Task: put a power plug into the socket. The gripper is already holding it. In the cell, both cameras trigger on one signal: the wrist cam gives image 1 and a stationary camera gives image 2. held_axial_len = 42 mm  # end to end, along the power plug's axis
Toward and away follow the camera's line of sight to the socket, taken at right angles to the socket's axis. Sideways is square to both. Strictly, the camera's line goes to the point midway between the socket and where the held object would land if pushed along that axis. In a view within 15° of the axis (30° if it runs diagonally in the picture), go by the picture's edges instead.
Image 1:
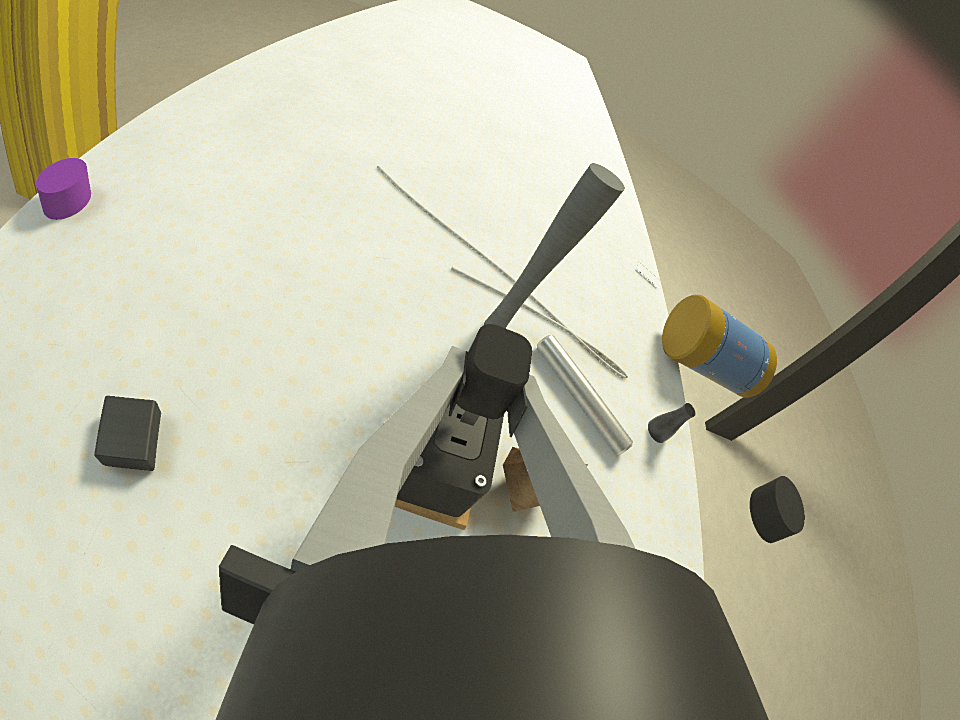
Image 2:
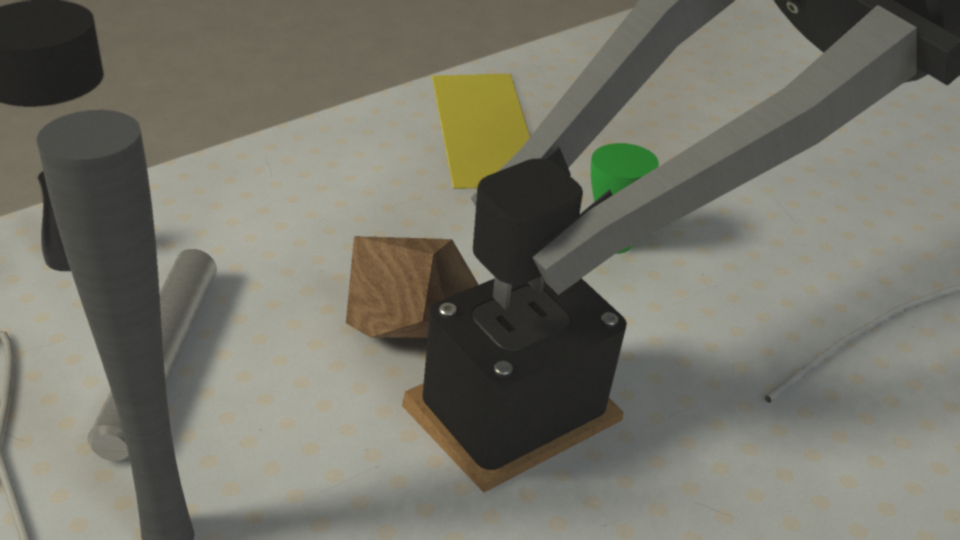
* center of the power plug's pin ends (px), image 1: (469, 411)
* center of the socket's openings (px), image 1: (461, 429)
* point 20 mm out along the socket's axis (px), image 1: (475, 408)
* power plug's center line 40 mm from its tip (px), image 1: (501, 356)
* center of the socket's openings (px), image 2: (521, 316)
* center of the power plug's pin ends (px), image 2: (517, 295)
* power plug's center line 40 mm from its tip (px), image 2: (529, 193)
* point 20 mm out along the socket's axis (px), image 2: (529, 268)
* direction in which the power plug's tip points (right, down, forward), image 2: [-0.06, 0.73, 0.68]
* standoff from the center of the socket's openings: 11 mm
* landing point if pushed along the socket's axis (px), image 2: (513, 321)
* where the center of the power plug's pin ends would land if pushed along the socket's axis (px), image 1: (462, 422)
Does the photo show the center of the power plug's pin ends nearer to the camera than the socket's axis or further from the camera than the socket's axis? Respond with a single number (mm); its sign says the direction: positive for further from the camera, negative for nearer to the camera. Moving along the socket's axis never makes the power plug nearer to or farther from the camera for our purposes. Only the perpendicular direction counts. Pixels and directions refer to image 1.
3
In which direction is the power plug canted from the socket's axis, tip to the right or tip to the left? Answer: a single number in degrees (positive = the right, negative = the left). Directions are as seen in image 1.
1
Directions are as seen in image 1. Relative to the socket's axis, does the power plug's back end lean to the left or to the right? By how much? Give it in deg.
left, 1°
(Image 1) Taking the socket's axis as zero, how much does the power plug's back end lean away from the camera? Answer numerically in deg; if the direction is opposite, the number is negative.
2
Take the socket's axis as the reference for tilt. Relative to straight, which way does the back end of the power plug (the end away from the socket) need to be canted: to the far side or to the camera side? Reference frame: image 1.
Camera side
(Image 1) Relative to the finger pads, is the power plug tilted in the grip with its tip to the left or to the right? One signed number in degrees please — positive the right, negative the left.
1
